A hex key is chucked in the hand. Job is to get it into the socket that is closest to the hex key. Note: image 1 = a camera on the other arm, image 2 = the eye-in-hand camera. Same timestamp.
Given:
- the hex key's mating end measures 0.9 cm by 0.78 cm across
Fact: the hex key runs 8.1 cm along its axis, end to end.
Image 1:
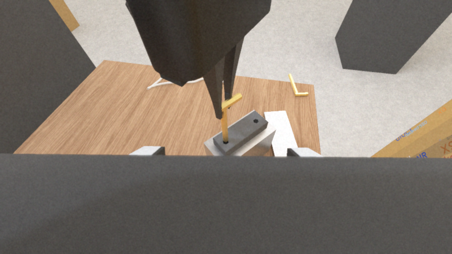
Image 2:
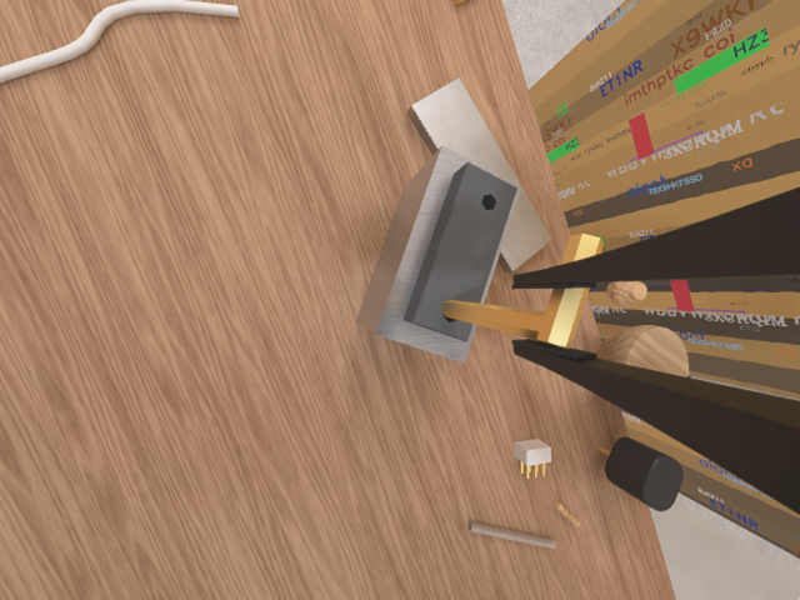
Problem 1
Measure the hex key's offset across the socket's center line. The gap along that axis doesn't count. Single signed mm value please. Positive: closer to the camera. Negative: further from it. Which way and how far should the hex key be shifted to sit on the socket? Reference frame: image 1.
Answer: 4
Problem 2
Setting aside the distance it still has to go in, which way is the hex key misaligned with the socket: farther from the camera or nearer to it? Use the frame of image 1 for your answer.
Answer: Farther
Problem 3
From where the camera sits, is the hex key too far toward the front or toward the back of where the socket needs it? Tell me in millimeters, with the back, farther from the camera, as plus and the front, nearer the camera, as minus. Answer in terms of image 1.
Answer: +4 mm
